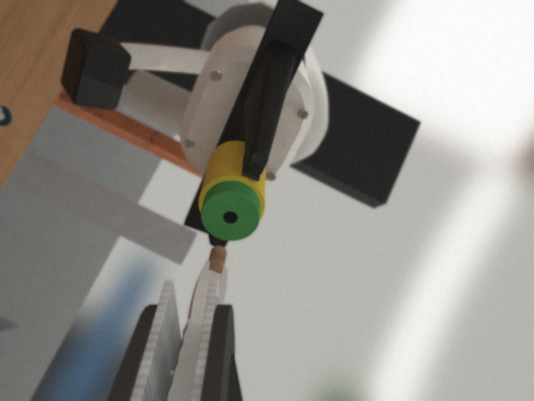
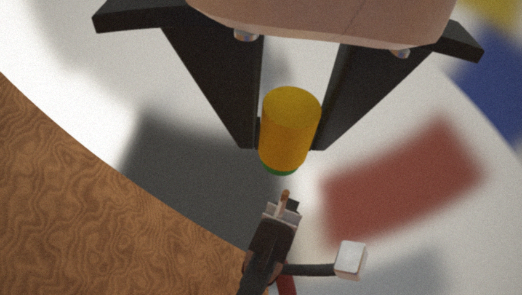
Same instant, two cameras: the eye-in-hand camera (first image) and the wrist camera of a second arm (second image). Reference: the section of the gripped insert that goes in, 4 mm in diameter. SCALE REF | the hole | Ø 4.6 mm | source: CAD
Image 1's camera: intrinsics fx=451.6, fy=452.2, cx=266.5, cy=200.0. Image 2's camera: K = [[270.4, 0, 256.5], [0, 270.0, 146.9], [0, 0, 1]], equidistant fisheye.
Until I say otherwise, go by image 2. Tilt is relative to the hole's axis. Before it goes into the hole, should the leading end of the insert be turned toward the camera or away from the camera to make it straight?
toward

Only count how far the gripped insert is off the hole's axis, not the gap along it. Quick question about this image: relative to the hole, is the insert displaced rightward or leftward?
It's displaced rightward.

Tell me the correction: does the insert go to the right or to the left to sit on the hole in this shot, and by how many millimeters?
To the left, 7.2 millimeters

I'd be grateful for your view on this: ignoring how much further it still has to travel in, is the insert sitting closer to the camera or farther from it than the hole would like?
closer

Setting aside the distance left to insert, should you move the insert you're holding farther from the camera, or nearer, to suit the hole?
Farther

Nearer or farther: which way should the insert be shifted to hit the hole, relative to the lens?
Farther
